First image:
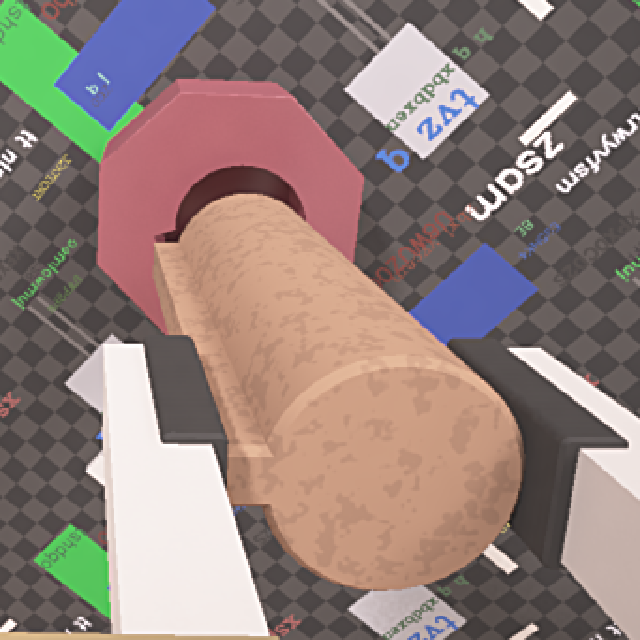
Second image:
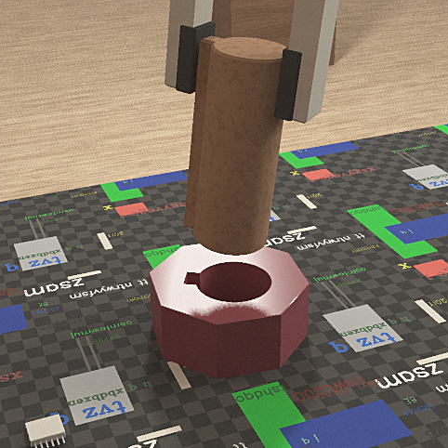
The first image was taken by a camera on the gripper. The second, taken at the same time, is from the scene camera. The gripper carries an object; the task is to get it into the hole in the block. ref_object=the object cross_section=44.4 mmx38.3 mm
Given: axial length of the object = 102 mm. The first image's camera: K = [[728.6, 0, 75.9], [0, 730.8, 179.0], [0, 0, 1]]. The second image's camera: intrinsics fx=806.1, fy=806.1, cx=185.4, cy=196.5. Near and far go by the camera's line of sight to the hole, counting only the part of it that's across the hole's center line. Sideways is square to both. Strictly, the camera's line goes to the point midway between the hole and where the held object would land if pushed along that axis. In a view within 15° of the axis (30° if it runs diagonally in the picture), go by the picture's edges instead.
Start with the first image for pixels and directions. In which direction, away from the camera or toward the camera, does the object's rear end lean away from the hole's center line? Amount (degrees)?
toward, 1°

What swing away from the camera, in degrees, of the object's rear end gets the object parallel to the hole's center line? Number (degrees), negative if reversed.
1

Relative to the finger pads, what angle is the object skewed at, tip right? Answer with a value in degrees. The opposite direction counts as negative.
0

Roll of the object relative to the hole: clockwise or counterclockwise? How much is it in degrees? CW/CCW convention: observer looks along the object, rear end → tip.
clockwise, 21°

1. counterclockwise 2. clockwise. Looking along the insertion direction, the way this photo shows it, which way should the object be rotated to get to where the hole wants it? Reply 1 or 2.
1

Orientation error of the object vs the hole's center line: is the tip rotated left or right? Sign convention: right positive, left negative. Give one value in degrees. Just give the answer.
-6

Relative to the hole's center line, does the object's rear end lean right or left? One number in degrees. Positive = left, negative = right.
-6
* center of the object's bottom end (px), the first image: (243, 259)
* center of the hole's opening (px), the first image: (240, 228)
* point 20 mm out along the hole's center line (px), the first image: (247, 250)
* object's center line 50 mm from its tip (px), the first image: (293, 333)
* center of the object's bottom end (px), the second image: (229, 237)
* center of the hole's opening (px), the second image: (233, 281)
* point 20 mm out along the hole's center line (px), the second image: (233, 248)
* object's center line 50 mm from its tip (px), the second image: (240, 149)
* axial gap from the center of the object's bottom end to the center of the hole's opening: 26 mm
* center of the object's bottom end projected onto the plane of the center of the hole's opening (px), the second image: (230, 280)
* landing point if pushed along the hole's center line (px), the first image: (233, 229)
